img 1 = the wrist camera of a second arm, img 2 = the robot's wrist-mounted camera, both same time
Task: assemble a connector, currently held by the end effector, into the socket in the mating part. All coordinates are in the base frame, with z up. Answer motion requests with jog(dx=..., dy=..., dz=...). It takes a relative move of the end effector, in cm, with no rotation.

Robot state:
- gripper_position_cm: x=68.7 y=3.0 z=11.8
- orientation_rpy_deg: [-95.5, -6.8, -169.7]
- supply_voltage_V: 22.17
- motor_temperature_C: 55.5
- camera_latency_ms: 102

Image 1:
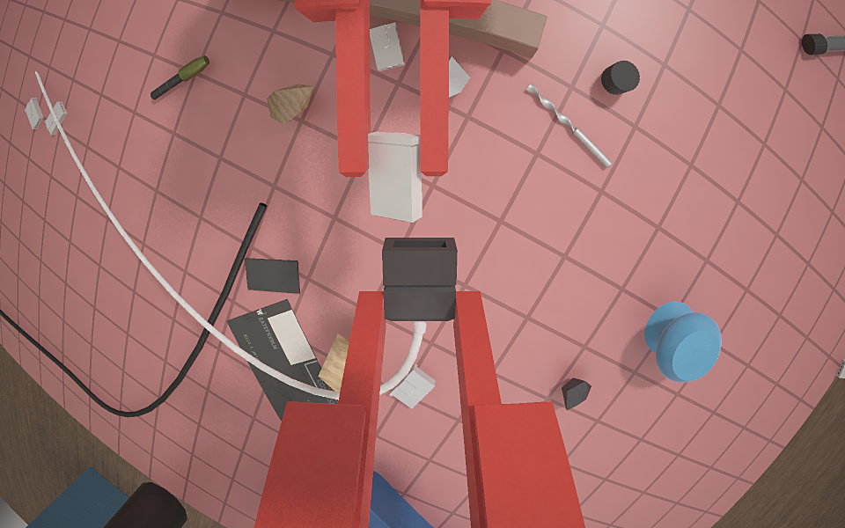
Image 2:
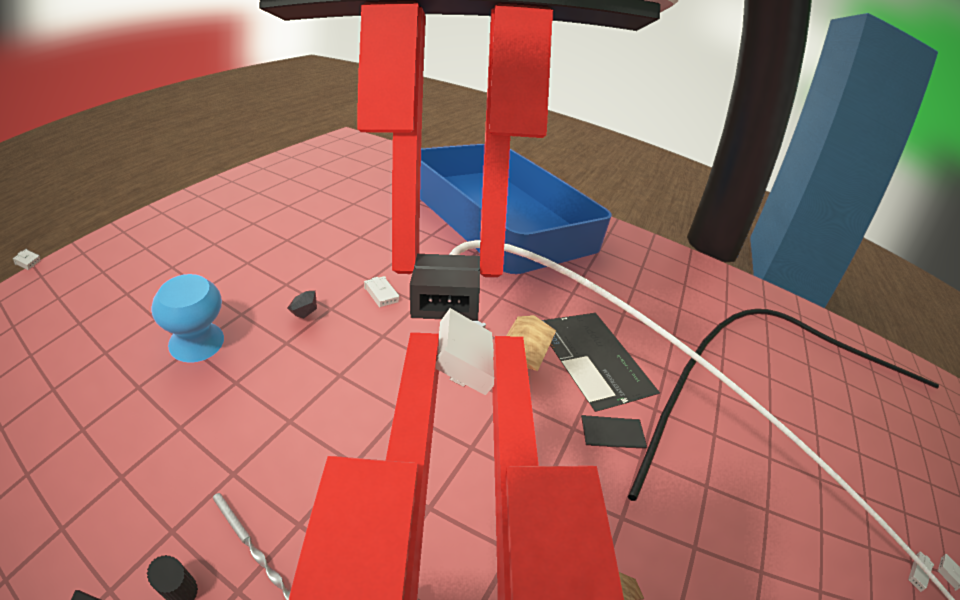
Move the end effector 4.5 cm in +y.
jog(dx=0.0, dy=4.5, dz=0.0)
